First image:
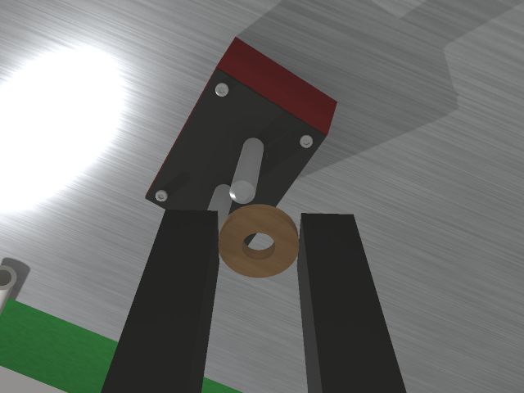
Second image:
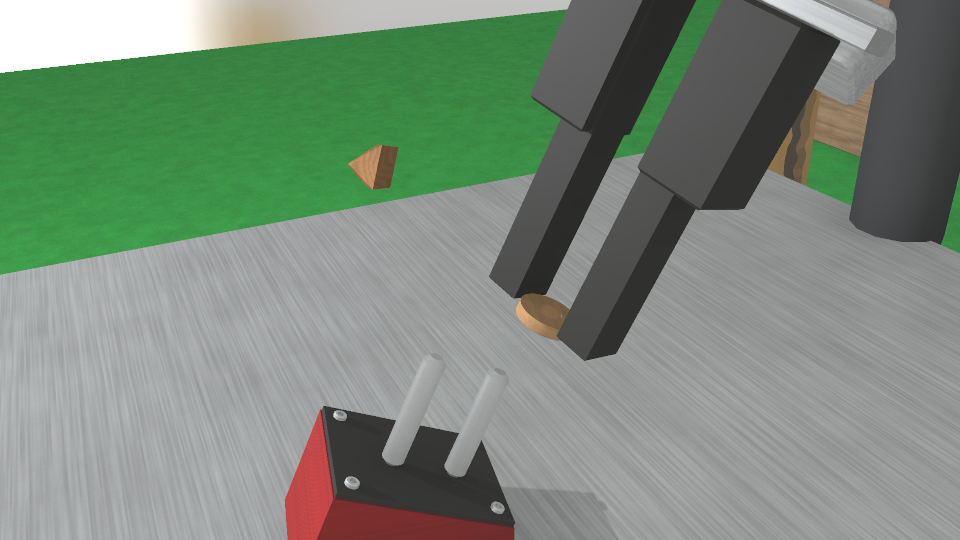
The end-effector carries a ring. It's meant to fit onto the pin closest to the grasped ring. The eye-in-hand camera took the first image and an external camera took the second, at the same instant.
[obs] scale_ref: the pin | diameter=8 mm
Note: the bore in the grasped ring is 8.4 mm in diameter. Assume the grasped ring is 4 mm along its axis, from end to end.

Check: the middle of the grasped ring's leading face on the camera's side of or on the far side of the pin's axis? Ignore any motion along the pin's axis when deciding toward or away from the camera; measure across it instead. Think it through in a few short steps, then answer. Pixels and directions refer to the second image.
The second image: leading end at (544, 322), pin at (500, 371)
The first image: leading end at (258, 236), pin at (241, 195)
Let g be the gap along the axis, d the offset away from the second image's camera, and s the offset to the right in the second image
s ≈ 6.1 mm
In the second image it looks 20.4 mm out along the axis: 0.91 g + 0.41 d = 20.4
In the first image it looks 9.4 mm out along the axis: 0.46 g - 0.64 d - 0.62 s = 9.4
Solving: g = 23.9 mm, d = -3.4 mm
Answer: camera's side
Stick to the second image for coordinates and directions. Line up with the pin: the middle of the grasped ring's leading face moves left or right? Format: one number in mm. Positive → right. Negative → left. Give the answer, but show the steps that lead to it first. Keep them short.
Leading end at (544, 322), pin at (500, 371)
Gap along the axis ≈ 24.1 mm
Pushed straight on, it lands at (515, 383)
Its miss has a component of 18.5 px right
Scale that way ≈ 3.02 px/mm
Offset = 18.5 / 3.02 = 6.1 mm
Answer: -6.1
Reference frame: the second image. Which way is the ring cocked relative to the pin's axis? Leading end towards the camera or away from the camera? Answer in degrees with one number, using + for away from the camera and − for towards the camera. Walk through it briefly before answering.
Leading end at (544, 322)
10 mm back along its center line: (557, 296)
If it were straight, that would be at (557, 295)
The difference has a component of 0.9 px towards the camera
At about 0.99 px/mm, that's 0.9 / 0.99 = 0.9 mm
Its tail end leans asin(0.9 / 10) = 5° that way, so its leading end points away from the camera
Answer: +5
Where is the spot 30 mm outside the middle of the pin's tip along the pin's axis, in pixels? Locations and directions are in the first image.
(228, 248)
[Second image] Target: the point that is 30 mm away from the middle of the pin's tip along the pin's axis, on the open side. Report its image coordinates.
(536, 294)
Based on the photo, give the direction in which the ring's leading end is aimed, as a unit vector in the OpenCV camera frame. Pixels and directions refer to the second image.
[-0.37, 0.83, 0.41]
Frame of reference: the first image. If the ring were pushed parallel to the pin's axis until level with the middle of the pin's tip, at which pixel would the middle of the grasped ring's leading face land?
(264, 195)
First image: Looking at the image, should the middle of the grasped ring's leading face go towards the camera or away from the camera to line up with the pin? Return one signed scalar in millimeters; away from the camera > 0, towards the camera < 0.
+1.4
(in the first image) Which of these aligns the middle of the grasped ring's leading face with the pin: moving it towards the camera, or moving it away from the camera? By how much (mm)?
away, 1.4 mm
